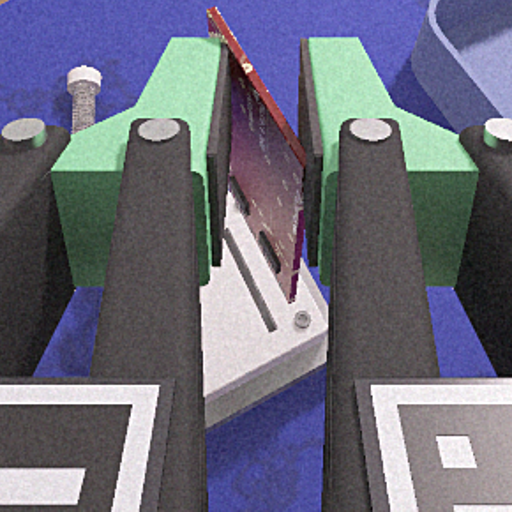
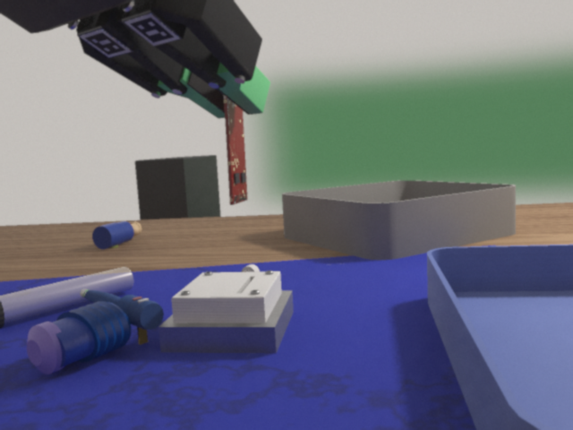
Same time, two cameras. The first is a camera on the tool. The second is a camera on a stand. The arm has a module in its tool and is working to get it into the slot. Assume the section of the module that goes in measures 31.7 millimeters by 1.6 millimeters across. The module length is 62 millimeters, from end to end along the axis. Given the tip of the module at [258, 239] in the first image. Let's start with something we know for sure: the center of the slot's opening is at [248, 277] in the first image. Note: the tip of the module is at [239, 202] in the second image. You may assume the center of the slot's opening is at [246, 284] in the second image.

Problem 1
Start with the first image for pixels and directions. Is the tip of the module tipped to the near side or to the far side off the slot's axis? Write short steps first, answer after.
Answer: Tip at [258, 239]
50 mm back along its center line: [256, 122]
If it were straight, that would be at [261, 131]
The difference has a component of 9.3 px to the far side
At about 5.44 px/mm, that's 9.3 / 5.44 = 1.7 mm
Its rear end leans asin(1.7 / 50) = 2° that way, so its tip points to the near side
Answer: near side
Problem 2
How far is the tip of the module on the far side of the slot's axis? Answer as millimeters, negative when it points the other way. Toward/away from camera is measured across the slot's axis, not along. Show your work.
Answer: The first image: tip at [258, 239], slot at [248, 277]
The second image: tip at [239, 202], slot at [246, 284]
Let g be the gap along the axis, d the offset away from the first image's camera, and s the offset to the right in the first image
s ≈ 2.7 mm
In the first image it looks 8.2 mm out along the axis: 0.28 g + 0.96 d - 0.02 s = 8.2
In the second image it looks 41.4 mm out along the axis: 0.97 g + 0.2 d - 0.17 s = 41.4
Solving: g = 44.0 mm, d = -4.2 mm
Answer: -4.2
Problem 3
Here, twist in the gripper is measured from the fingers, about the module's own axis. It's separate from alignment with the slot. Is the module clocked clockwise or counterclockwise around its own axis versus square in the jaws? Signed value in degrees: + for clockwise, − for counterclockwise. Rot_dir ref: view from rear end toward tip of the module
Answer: -27
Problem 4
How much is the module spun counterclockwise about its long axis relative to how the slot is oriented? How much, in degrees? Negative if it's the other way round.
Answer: 0
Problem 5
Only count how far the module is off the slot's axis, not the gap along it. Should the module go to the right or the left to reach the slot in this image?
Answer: The left
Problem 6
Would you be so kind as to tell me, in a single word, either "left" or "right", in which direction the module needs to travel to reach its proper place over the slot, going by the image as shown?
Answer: left
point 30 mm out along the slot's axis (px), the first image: [247, 242]
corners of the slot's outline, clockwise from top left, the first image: [220, 231], [228, 227], [278, 328], [269, 333]
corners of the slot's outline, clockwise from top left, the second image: [250, 276], [255, 276], [241, 293], [236, 293]
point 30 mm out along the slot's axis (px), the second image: [242, 228]
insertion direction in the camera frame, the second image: [0.05, 0.99, 0.13]
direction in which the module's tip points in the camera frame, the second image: [0.05, 0.99, 0.09]
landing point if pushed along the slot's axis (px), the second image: [244, 287]
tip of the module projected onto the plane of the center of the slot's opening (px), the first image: [257, 293]
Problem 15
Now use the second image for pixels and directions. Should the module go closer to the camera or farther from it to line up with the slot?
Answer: Farther
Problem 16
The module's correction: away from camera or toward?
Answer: Away from the camera.
